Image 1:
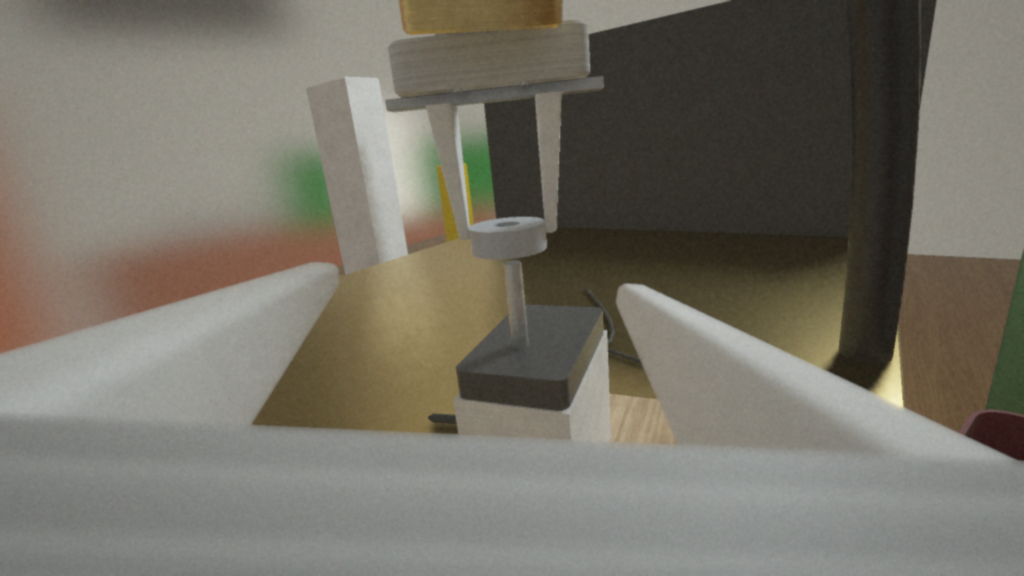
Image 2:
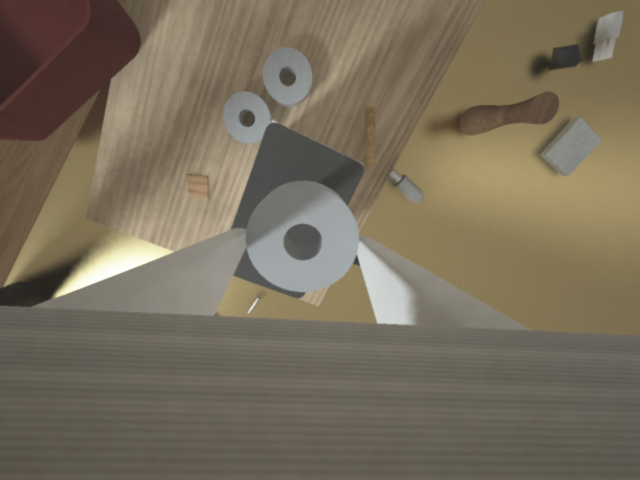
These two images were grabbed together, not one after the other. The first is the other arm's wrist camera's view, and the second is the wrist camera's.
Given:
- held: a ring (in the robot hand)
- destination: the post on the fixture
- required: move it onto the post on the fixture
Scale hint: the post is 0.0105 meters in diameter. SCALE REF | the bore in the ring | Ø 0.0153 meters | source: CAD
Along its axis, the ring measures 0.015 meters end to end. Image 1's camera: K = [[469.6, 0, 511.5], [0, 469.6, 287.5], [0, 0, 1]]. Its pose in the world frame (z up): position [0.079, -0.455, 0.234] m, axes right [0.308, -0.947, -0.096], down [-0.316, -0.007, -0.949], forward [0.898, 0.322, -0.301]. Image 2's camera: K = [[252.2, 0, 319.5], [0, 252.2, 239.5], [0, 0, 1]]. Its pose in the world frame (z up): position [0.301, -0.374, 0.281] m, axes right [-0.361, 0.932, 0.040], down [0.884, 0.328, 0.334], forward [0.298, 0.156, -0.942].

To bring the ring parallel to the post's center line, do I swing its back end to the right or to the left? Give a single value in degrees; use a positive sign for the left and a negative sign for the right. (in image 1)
0.1
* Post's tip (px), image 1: (512, 262)
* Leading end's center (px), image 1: (509, 249)
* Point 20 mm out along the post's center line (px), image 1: (509, 229)
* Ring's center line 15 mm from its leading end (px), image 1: (506, 224)
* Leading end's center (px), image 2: (303, 230)
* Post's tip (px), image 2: (301, 225)
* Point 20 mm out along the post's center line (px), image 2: (300, 239)
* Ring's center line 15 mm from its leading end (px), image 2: (302, 242)
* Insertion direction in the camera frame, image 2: [-0.04, -0.33, 0.94]
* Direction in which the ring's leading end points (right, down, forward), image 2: [-0.04, -0.33, 0.94]
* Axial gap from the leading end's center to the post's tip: 8.0 mm
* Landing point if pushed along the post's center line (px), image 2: (304, 225)
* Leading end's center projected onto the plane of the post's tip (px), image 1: (510, 263)
